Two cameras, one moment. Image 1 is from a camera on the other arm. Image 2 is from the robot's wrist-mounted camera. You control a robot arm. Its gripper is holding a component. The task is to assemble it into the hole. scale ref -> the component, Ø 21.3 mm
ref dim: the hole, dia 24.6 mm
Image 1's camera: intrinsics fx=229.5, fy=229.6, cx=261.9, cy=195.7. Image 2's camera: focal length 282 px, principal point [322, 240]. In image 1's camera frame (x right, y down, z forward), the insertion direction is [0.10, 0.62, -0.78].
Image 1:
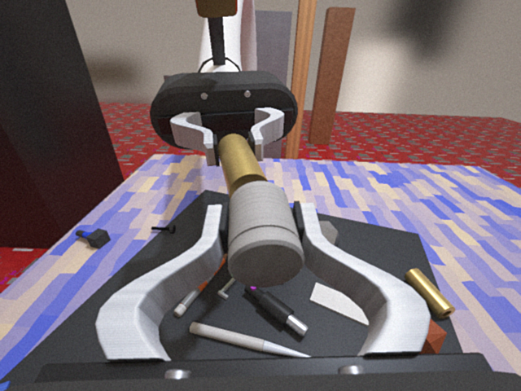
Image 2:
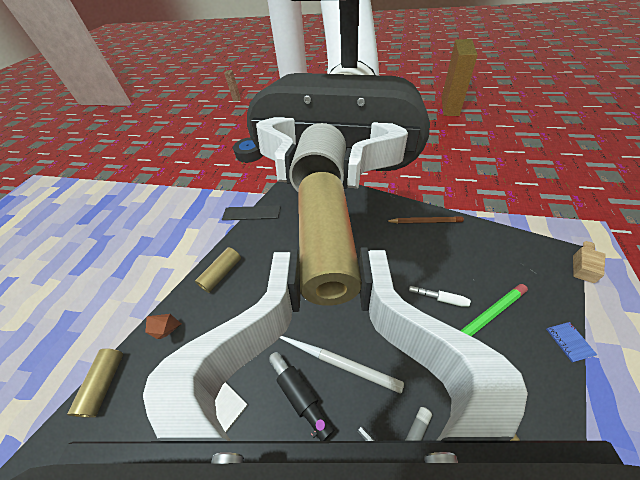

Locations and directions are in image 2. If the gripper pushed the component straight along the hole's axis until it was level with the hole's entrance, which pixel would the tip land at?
[323, 178]

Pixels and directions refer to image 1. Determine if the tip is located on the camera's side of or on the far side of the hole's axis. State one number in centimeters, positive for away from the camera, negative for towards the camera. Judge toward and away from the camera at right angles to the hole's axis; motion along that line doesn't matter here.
0.03

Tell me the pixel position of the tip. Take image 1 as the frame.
[250, 192]

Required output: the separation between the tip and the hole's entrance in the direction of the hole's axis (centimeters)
1.10 cm

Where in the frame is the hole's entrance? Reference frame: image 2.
[316, 177]

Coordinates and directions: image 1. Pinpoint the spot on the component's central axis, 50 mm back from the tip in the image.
[234, 151]

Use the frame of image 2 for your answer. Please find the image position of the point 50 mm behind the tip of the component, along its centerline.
[330, 279]

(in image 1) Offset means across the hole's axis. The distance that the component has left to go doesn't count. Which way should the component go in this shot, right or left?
It should go right.

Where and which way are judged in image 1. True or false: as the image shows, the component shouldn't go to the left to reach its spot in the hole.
True

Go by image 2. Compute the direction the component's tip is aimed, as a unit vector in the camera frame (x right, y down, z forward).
[-0.07, -0.73, 0.68]

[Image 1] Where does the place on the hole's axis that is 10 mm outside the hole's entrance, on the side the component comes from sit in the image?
[257, 192]

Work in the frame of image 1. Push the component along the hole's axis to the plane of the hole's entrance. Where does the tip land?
[251, 206]

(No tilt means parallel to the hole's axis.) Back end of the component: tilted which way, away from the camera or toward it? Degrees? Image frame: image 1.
Away from the camera, 2°

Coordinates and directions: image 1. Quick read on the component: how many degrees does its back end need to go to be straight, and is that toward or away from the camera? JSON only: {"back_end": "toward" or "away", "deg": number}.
{"back_end": "toward", "deg": 2}

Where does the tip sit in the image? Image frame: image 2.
[321, 191]

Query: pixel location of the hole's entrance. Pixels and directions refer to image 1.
[258, 205]

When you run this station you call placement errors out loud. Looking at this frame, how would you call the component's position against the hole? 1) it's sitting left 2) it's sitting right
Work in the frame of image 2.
2

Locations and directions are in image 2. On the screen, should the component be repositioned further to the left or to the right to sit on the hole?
It should be repositioned further to the left.
